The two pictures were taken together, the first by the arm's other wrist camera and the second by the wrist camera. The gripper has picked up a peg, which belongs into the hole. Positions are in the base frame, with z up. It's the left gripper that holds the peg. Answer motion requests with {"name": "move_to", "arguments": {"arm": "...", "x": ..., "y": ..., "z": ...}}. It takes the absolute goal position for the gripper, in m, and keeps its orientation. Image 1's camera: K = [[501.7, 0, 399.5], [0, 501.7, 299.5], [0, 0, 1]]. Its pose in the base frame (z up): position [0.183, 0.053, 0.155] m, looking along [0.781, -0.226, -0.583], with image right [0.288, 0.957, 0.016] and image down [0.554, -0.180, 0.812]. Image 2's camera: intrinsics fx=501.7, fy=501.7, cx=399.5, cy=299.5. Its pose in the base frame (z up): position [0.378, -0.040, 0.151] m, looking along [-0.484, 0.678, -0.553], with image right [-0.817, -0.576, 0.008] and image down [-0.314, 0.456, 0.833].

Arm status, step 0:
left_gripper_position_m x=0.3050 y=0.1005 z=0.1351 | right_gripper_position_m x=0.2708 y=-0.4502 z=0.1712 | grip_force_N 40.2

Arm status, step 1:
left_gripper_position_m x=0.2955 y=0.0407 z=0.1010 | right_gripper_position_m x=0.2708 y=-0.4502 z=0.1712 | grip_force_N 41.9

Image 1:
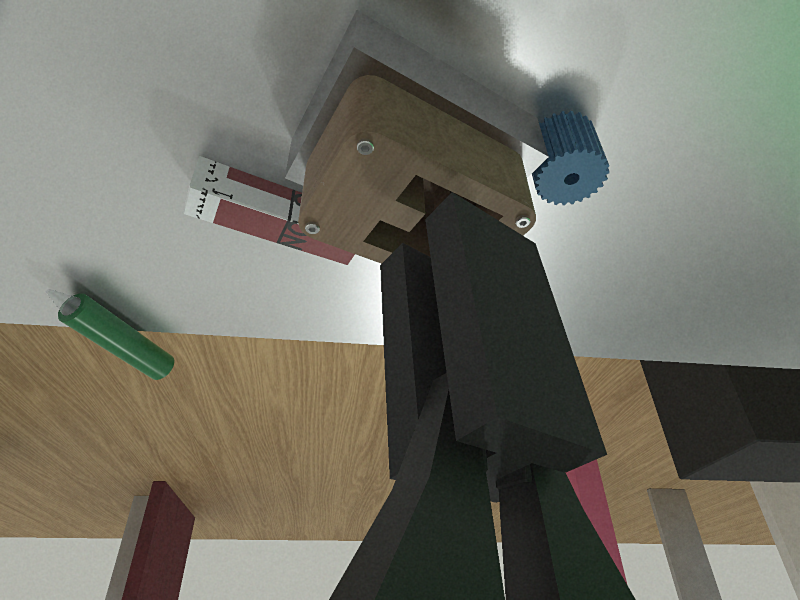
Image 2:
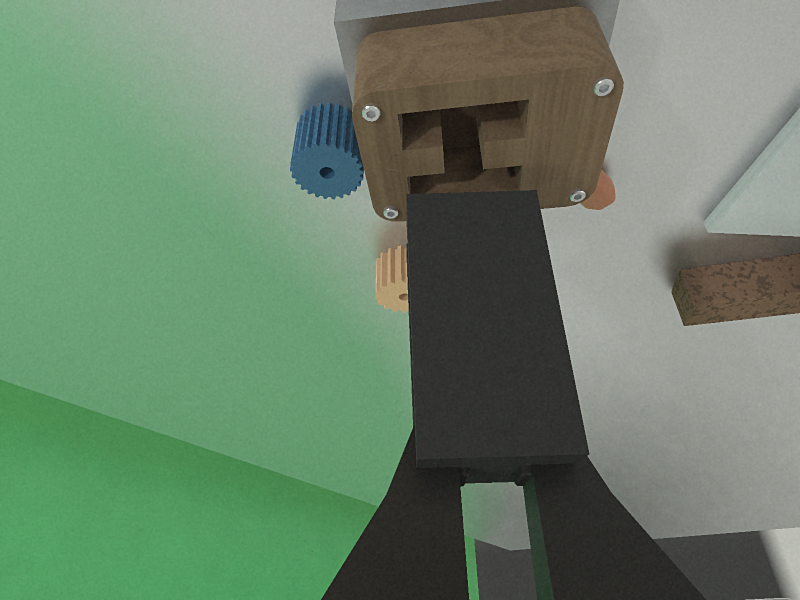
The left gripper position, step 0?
x=0.3050 y=0.1005 z=0.1351
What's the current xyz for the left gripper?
x=0.2955 y=0.0407 z=0.1010
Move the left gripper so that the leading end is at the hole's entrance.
{"name": "move_to", "arguments": {"arm": "left", "x": 0.3016, "y": 0.0322, "z": 0.0824}}
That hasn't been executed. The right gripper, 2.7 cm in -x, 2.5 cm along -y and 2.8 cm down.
{"name": "move_to", "arguments": {"arm": "right", "x": 0.2438, "y": -0.4752, "z": 0.1432}}
